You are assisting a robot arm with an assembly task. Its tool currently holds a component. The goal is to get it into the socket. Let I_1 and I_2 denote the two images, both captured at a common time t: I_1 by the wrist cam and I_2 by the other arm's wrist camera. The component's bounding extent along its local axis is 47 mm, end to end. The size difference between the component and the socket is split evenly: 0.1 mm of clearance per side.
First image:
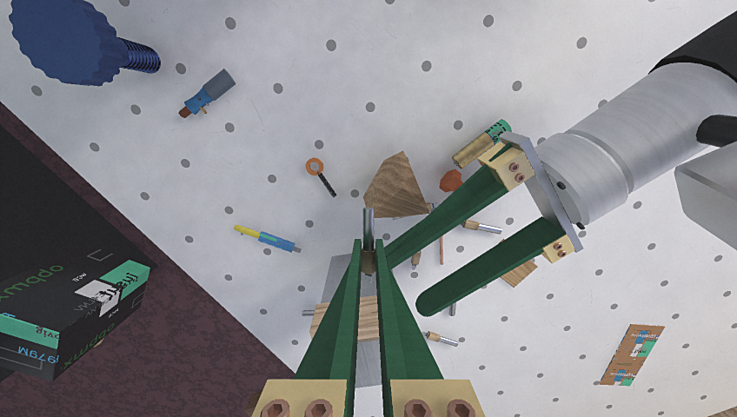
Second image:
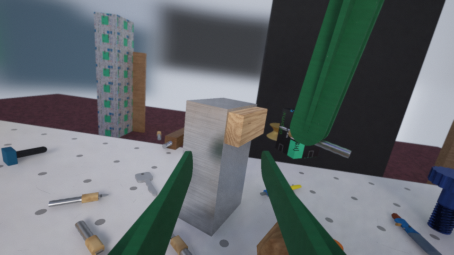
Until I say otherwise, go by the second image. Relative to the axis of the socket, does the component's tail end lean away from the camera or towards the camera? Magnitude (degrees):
towards, 8°
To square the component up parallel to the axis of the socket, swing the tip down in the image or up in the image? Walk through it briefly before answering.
Tip at [279, 126]
30 mm back along its center line: [321, 143]
If it were straight, that would be at [324, 137]
The difference has a component of 6.6 px down in the image
At about 1.52 px/mm, that's 6.6 / 1.52 = 4.3 mm
Its tail end leans asin(4.3 / 30) = 8° that way, so its tip points up in the image
So: down
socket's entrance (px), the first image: [374, 312]
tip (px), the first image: [368, 284]
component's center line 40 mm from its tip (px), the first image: [368, 220]
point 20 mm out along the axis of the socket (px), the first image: [369, 286]
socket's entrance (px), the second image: [249, 123]
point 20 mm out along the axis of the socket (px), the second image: [274, 129]
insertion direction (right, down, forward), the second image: [-0.86, -0.23, 0.45]
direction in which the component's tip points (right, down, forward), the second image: [-0.75, -0.36, 0.56]
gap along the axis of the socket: 23.8 mm
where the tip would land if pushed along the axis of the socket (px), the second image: [250, 120]
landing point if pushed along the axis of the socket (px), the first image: [374, 315]
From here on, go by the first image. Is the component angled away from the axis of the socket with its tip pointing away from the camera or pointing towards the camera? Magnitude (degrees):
towards, 5°
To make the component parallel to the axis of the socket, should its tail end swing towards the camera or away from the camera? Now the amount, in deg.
towards, 5°
